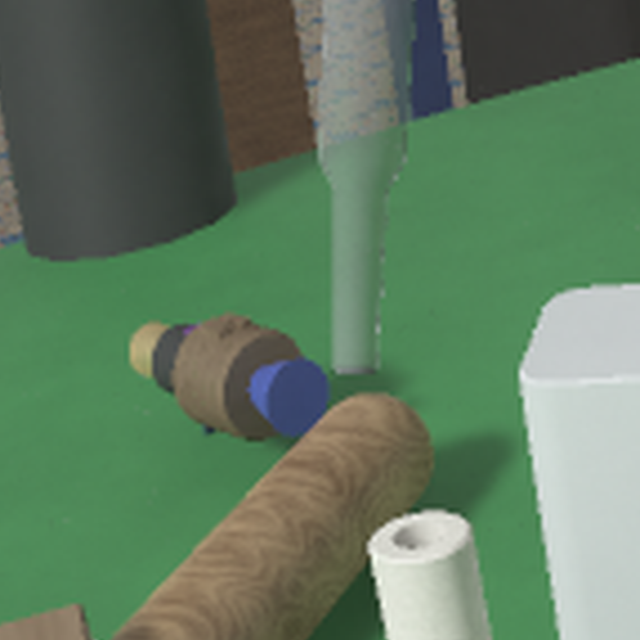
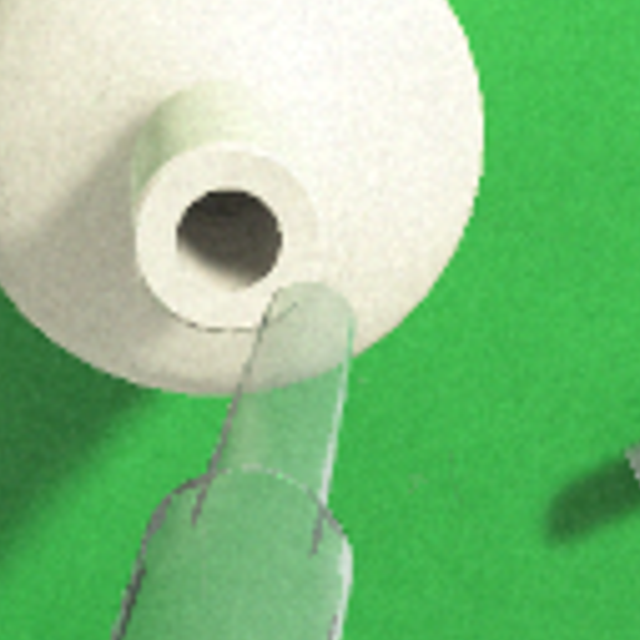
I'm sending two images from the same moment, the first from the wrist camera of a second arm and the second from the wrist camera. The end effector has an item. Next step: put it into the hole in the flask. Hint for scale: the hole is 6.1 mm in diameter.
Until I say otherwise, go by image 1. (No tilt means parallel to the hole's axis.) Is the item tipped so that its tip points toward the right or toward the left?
Its tip points toward the left.
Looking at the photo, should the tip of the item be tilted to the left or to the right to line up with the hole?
To the right.
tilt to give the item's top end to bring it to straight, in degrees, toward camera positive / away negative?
+11°
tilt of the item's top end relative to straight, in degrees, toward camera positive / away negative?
-11°
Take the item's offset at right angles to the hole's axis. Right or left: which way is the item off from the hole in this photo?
It's off to the left.
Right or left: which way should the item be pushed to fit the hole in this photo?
It should be pushed to the right.
